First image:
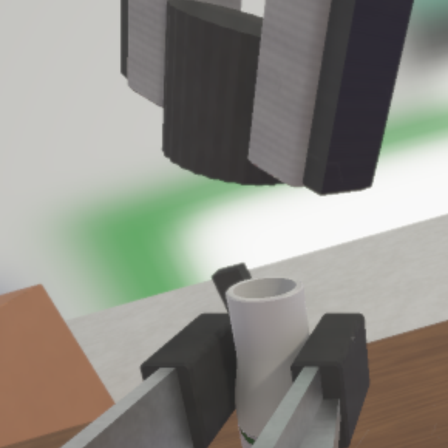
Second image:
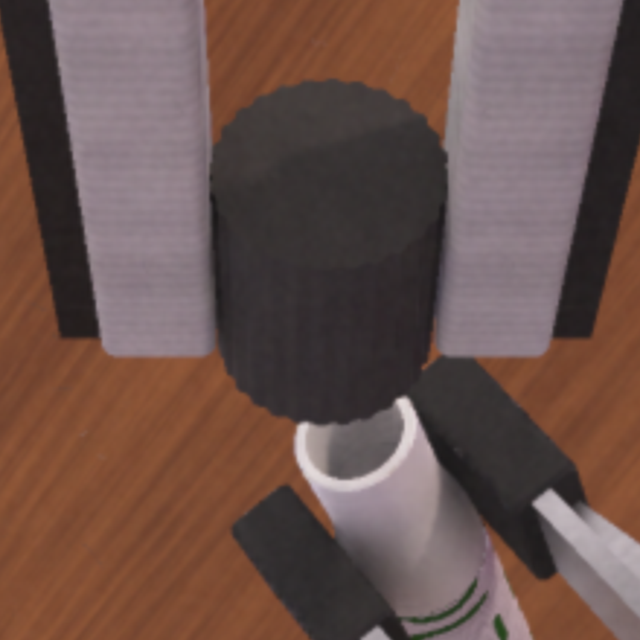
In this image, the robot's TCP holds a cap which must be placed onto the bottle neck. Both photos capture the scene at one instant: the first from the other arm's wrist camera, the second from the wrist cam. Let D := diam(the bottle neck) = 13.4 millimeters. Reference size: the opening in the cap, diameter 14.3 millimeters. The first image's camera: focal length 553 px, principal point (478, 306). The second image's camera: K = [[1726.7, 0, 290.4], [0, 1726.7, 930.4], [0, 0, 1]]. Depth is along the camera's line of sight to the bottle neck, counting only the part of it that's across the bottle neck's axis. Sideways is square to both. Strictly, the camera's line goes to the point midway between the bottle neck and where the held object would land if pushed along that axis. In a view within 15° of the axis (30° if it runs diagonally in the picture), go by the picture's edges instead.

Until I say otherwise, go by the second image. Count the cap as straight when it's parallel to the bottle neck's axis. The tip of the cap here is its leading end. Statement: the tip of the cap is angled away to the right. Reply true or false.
false
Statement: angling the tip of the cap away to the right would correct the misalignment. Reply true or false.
true
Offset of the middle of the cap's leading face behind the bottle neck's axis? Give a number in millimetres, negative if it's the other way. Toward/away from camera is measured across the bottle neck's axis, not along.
-6
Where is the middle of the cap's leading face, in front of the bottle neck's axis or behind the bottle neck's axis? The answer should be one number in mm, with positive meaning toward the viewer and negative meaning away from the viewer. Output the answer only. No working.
6
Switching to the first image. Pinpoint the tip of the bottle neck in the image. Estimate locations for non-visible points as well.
(265, 287)
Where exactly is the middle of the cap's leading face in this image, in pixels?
(234, 160)
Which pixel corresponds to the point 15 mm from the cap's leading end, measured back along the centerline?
(243, 60)
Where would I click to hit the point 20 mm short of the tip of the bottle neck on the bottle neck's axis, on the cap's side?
(248, 176)
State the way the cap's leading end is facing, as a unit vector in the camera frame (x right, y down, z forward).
[-0.30, 0.83, 0.47]
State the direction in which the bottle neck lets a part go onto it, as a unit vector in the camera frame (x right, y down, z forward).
[0.00, 0.93, 0.38]
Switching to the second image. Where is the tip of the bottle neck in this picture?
(354, 433)
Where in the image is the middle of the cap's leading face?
(324, 336)
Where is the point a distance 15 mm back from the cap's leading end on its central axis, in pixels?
(327, 218)
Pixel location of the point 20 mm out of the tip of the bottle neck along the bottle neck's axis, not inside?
(295, 322)
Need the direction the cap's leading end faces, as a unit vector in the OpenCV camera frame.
[0.00, 0.34, 0.94]
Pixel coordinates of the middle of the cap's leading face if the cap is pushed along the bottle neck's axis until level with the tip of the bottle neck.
(390, 467)
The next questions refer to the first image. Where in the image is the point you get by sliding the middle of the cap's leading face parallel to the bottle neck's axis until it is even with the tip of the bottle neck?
(255, 299)
